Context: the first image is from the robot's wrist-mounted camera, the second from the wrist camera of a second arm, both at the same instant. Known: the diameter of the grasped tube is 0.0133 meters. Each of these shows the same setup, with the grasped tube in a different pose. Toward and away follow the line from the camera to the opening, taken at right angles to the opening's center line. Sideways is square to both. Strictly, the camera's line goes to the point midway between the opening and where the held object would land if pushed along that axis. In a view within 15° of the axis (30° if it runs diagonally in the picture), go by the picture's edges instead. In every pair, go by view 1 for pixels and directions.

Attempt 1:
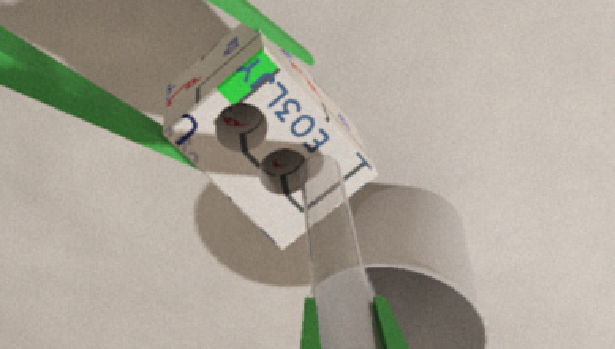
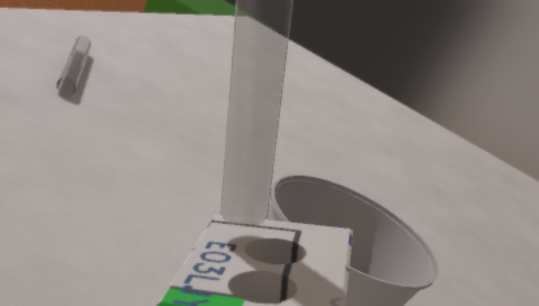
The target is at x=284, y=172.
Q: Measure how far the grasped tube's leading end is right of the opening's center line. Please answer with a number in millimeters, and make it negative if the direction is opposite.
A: 11.2
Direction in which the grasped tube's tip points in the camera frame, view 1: [-0.02, -0.43, 0.90]
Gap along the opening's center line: 6.9 mm

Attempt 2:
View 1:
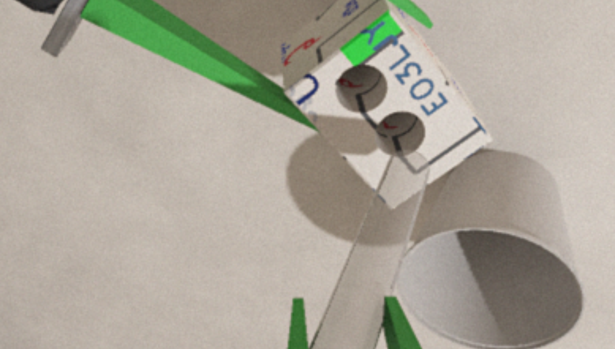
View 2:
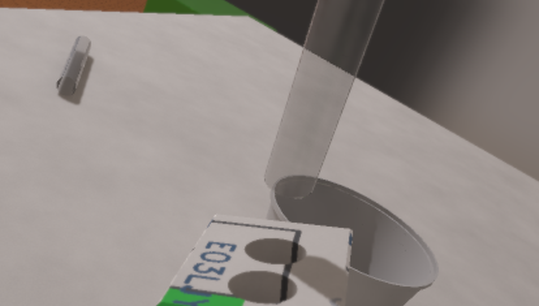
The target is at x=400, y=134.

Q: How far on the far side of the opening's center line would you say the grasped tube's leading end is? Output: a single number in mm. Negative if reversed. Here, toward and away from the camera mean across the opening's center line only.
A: 2.5

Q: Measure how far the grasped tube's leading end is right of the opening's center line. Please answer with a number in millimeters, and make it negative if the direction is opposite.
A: -1.0
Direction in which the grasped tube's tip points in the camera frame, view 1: [0.30, -0.45, 0.84]
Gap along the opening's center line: 18.4 mm
